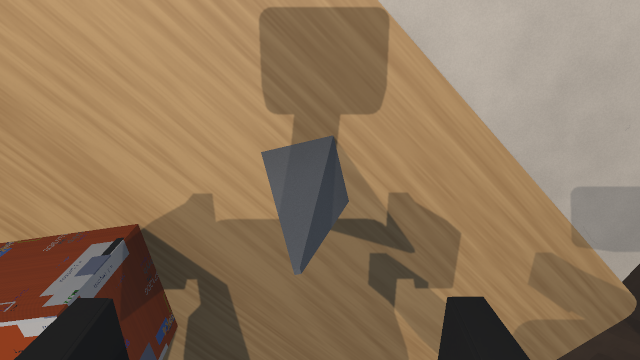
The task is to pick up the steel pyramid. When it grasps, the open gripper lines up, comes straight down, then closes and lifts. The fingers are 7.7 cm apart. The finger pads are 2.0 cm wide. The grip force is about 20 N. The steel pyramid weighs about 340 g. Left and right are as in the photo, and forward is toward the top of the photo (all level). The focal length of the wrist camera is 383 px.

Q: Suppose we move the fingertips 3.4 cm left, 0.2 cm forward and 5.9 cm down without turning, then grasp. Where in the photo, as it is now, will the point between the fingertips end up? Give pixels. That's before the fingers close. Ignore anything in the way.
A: [208, 210]

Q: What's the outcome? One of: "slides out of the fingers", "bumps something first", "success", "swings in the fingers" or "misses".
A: bumps something first

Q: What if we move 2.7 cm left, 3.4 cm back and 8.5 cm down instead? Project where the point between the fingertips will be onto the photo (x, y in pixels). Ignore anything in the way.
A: [244, 251]
